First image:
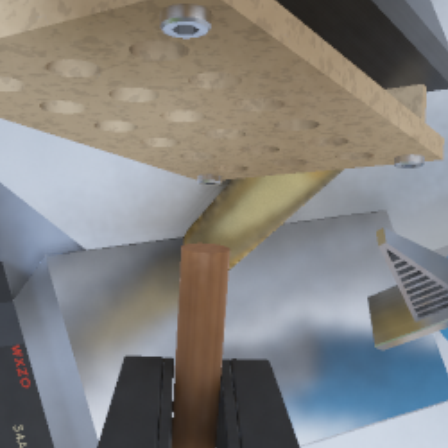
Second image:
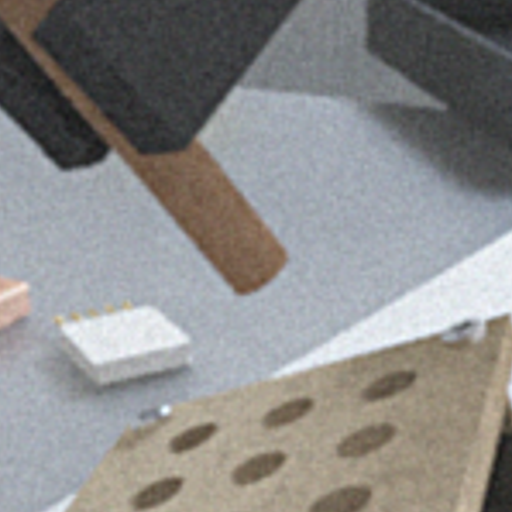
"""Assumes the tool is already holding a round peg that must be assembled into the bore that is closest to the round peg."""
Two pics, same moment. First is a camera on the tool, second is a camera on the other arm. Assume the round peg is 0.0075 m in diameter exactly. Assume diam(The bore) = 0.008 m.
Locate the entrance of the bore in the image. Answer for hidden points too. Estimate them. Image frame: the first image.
x=214, y=80

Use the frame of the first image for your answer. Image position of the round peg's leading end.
x=205, y=248

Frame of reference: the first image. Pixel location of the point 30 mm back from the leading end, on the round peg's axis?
x=194, y=426

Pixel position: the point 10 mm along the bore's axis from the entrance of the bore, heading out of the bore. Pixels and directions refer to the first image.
x=212, y=149

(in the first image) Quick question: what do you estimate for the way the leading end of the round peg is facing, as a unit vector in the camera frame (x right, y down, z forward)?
[0.04, -0.94, -0.34]

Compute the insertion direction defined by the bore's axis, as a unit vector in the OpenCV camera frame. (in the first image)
[0.03, -1.00, -0.05]

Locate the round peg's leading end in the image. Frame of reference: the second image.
x=261, y=272

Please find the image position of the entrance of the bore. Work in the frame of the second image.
x=365, y=440

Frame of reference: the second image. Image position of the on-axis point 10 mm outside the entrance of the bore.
x=333, y=368

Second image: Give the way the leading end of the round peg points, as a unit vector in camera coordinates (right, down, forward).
[0.54, 0.63, 0.56]

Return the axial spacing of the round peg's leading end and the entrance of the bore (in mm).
24.2 mm

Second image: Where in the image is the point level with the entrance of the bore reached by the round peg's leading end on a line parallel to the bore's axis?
x=343, y=456

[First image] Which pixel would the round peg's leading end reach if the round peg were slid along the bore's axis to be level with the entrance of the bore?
x=210, y=87

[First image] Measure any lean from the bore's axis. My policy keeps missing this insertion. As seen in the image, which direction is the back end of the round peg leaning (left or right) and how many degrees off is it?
Left, 1.9 degrees

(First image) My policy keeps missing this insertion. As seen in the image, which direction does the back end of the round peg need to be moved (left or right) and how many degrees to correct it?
Right, 1.9 degrees

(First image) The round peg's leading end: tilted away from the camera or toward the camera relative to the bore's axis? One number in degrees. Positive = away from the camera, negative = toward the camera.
-16.6

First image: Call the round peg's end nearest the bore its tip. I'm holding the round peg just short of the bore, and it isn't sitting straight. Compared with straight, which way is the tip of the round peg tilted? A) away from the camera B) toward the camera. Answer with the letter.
B

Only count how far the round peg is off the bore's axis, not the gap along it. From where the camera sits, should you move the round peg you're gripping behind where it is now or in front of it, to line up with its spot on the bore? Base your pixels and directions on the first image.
In front

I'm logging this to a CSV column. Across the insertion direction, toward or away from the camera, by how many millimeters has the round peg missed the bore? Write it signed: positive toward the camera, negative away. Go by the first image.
-3.5

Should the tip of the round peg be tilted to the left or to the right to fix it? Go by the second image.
The tip should be tilted to the left.

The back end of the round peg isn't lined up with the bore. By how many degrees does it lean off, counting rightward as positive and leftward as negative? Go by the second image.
-14.4°

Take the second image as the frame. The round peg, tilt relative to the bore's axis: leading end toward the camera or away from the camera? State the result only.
away

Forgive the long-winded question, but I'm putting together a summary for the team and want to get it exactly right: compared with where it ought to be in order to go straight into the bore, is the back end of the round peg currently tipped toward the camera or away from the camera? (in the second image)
Toward
